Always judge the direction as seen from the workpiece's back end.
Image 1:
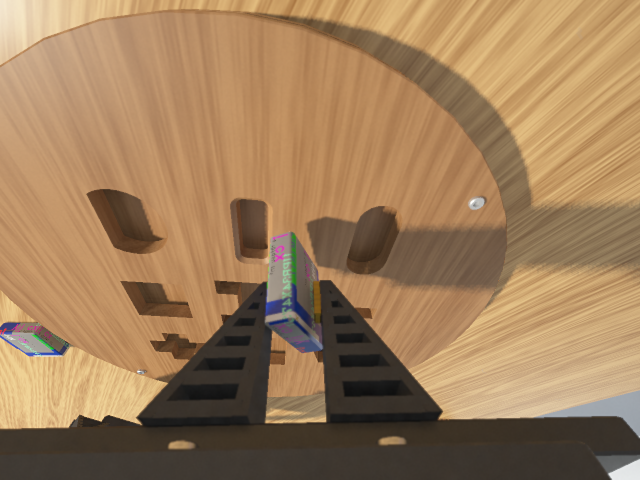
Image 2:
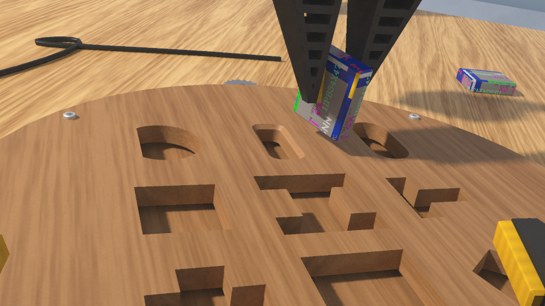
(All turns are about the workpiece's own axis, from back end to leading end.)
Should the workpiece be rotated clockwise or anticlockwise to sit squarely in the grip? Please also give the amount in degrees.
Clockwise, 20°

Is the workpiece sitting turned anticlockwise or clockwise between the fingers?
Anticlockwise

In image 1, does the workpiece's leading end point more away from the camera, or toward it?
Away
